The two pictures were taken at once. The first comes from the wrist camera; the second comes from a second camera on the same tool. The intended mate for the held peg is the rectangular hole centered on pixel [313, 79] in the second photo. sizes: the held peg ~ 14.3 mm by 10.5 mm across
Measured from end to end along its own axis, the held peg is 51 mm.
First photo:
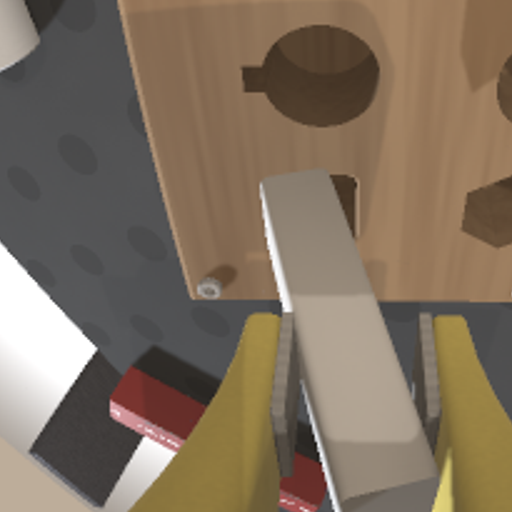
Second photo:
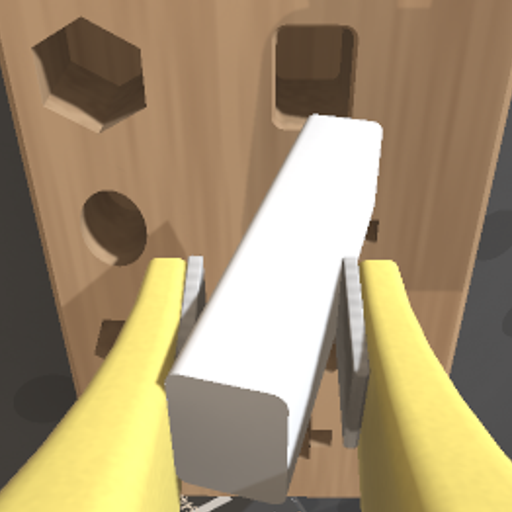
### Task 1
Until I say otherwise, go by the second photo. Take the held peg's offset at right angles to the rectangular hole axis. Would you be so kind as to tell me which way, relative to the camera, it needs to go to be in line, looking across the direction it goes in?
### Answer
Toward the camera
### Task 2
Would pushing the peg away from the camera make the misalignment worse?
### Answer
Yes
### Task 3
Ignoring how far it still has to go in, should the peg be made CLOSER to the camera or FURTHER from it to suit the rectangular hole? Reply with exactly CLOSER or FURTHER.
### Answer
CLOSER
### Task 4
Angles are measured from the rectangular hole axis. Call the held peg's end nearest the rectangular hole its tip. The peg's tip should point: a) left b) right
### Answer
a
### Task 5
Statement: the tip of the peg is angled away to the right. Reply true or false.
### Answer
true
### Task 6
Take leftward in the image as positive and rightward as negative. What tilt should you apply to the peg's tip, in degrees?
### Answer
15°
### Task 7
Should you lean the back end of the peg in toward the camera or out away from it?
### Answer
away
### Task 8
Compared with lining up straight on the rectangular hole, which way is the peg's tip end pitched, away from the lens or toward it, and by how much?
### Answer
Away from the lens, 3°
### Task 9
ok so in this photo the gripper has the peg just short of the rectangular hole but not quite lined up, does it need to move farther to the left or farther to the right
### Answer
farther to the left
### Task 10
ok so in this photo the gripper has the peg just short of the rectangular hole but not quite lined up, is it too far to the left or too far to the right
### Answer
too far to the right
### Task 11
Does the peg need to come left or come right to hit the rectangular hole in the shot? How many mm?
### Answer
Left, 2 mm
